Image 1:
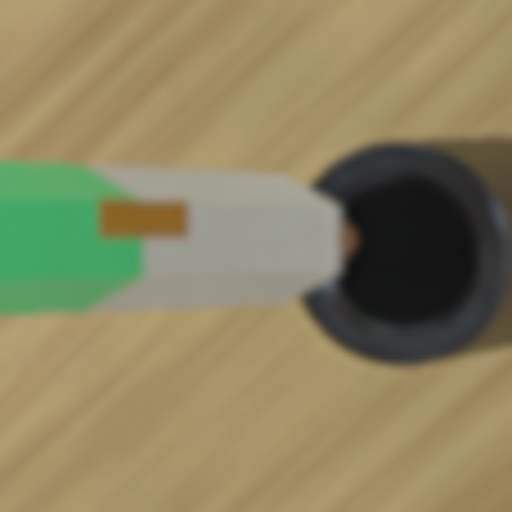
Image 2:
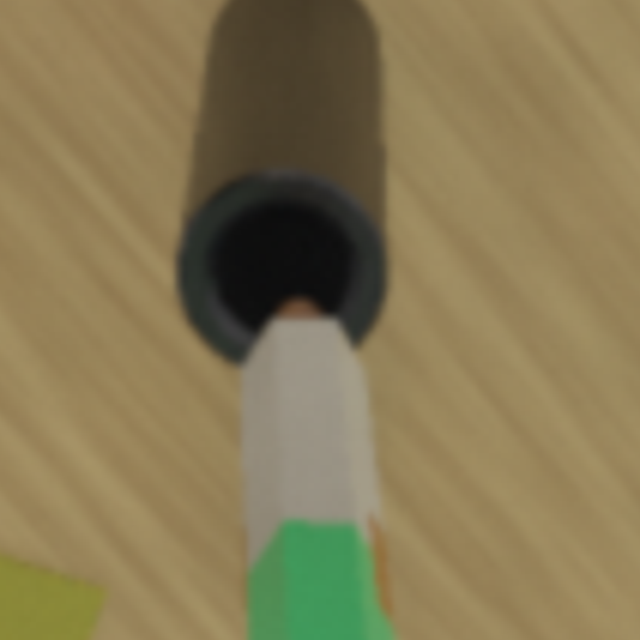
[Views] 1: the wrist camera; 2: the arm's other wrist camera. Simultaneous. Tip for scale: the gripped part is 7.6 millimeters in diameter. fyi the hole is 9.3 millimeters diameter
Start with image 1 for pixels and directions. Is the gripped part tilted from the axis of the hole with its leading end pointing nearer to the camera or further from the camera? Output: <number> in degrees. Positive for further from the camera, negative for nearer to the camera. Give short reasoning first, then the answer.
If it were straight, the gripped part would be seen about 18° from end-on
It's seen about 17° from end-on
Its rear end leans 18 - 17 = 1° nearer to the camera, so its leading end points further from the camera
=> 1

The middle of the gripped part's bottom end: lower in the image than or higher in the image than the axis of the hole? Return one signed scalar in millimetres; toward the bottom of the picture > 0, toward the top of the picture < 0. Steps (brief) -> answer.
Leading end at [352, 239], hole at [396, 254]
Gap along the axis ≈ 7.0 mm
Pushed straight in, it lands at [387, 235]
Its miss has a component of 19.3 px toward the top of the picture
Scale that way ≈ 15.85 px/mm
Offset = 19.3 / 15.85 = 1.2 mm
=> -1.2

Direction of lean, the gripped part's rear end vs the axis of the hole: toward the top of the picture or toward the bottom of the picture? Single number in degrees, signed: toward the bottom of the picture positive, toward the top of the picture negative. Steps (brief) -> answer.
Leading end at [352, 239]
50 mm back along its center line: [53, 238]
If it were straight, that would be at [39, 273]
The difference has a component of 33.1 px toward the top of the picture
At about 19.85 px/mm, that's 33.1 / 19.85 = 1.7 mm
Its rear end leans asin(1.7 / 50) = 2° that way, so its leading end points toward the bottom of the picture
=> -2

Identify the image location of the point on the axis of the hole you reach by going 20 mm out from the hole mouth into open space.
[292, 266]

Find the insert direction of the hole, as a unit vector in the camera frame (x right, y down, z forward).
[0.50, 0.03, 0.87]

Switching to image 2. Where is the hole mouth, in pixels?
[282, 277]

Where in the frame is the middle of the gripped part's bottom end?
[298, 301]

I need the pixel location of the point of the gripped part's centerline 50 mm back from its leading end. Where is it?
[319, 610]

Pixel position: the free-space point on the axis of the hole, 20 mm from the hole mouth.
[276, 374]

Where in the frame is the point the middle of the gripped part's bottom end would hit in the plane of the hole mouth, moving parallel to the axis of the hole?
[299, 269]

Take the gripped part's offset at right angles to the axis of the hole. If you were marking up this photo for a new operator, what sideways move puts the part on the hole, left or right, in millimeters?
Left, 1.1 mm
